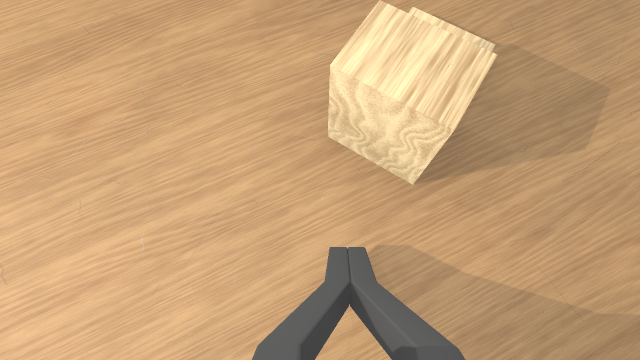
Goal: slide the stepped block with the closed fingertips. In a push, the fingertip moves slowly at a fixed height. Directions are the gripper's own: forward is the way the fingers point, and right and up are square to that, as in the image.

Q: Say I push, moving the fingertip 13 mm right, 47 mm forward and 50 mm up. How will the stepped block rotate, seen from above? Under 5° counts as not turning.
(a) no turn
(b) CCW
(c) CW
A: c
